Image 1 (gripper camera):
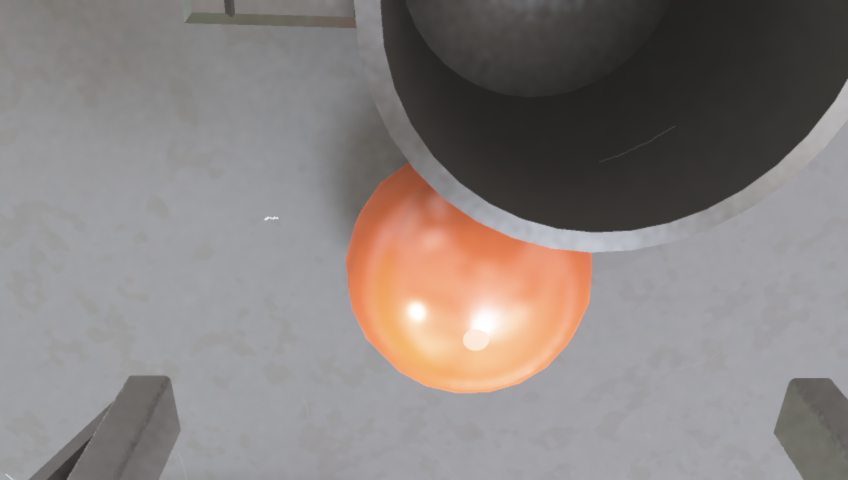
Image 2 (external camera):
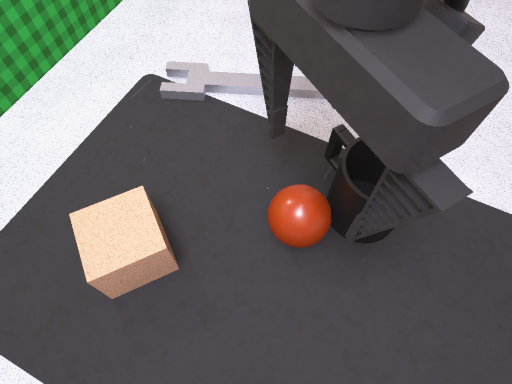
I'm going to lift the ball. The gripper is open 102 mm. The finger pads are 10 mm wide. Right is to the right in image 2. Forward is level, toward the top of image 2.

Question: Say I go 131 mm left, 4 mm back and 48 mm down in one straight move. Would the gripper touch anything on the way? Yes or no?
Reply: No
